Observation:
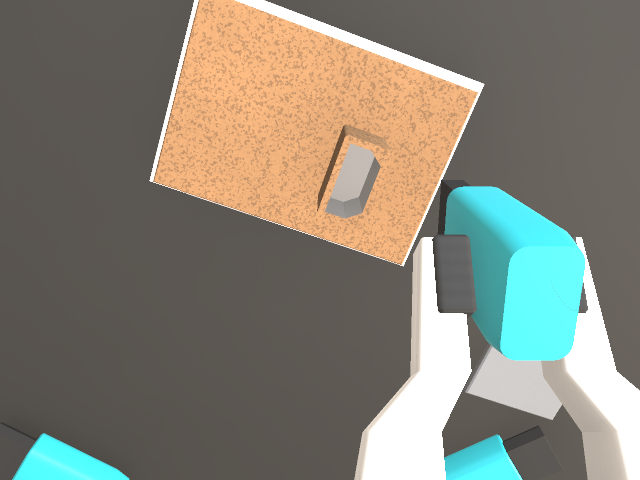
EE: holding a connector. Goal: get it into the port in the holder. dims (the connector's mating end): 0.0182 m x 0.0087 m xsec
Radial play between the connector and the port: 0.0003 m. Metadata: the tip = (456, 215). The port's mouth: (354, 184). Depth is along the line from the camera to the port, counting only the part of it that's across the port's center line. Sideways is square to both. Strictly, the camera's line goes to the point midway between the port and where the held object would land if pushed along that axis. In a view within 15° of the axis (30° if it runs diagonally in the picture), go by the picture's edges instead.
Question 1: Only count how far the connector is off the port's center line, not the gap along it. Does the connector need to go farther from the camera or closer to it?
Closer to the camera, by 17.3 mm.
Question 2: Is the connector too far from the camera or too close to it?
Too far from the camera, by 17.3 mm.
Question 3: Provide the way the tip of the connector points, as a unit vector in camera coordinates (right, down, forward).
[0.00, -0.29, 0.96]
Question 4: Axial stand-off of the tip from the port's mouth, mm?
Unclear from nearly end-on: roughly 0 to 9 mm. A look from the side would help.
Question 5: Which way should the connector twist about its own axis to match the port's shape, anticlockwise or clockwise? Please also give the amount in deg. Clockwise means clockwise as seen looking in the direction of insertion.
19° clockwise
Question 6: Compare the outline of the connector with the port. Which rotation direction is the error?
Counterclockwise
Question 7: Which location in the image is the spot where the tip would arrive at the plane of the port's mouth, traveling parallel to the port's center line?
(451, 209)
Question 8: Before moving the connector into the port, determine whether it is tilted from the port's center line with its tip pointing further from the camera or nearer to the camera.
Further
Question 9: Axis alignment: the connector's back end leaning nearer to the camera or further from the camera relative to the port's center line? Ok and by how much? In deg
3° nearer
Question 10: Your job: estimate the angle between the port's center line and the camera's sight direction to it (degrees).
15
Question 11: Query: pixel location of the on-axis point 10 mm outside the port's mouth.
(356, 195)
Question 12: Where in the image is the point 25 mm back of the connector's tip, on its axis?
(485, 246)
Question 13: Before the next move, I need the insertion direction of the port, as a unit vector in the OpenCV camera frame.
[0.01, -0.35, 0.94]
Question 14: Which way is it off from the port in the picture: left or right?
Right
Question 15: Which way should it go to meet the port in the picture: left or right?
Left
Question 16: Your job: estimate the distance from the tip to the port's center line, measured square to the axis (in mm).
25.9
